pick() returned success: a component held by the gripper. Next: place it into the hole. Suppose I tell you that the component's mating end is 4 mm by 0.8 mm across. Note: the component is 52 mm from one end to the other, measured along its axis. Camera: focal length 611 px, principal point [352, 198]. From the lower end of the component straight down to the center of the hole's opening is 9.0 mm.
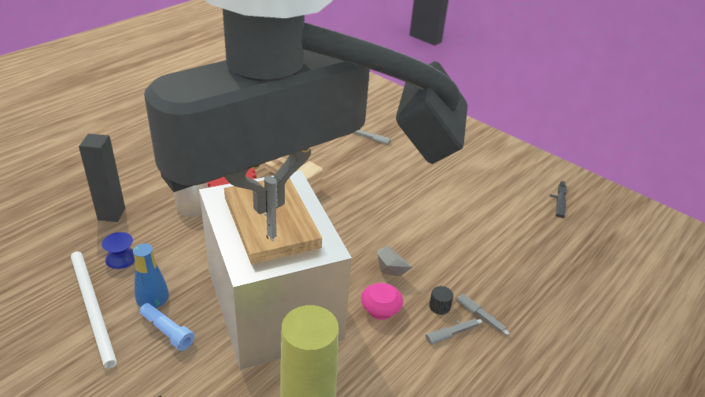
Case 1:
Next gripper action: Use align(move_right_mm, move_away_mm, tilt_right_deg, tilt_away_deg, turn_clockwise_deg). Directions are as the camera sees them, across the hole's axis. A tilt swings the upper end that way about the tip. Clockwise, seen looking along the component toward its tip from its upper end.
align(-3.1, 14.2, 0, 0, 23)
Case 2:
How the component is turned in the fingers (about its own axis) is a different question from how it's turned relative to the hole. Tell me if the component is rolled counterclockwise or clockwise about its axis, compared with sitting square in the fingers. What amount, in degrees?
Hard to tell from this view: probably between 42° clockwise and 20° counterclockwise. A closer look or another angle would help.
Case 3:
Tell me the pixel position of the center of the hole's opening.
[267, 237]
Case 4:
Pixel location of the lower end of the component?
[272, 241]
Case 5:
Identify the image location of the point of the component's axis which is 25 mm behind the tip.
[271, 213]
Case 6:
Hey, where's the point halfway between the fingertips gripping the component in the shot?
[269, 208]
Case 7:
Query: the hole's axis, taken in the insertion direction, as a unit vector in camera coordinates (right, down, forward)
[-0.06, 0.78, 0.62]
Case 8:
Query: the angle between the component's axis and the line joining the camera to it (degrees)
48
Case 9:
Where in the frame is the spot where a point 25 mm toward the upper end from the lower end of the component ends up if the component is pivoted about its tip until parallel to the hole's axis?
[271, 213]
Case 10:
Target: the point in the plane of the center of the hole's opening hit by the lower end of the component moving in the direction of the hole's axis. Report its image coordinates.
[272, 250]
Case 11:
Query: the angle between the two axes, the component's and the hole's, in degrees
0
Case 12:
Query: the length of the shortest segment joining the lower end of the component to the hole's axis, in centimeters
1.45
